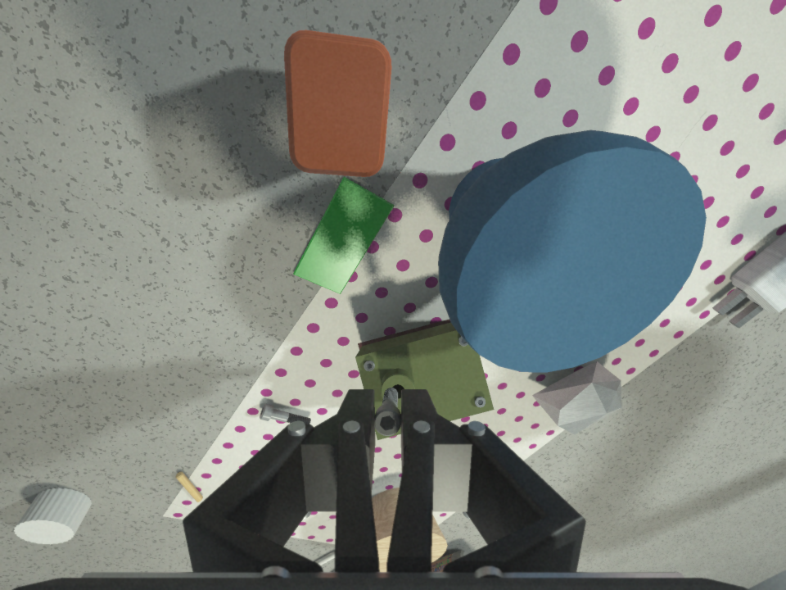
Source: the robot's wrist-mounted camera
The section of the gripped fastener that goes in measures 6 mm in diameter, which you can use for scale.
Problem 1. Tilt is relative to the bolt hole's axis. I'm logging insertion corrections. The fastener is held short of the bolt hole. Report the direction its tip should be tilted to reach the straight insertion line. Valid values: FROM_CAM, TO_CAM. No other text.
FROM_CAM

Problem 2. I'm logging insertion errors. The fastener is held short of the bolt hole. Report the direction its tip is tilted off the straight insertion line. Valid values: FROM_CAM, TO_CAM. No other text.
TO_CAM

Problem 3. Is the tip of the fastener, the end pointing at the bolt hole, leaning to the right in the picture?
Yes

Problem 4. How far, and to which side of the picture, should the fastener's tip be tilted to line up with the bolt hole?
2° to the left

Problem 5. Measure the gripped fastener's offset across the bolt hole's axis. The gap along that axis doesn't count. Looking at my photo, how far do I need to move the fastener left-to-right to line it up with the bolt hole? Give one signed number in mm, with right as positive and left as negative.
+2.9 mm
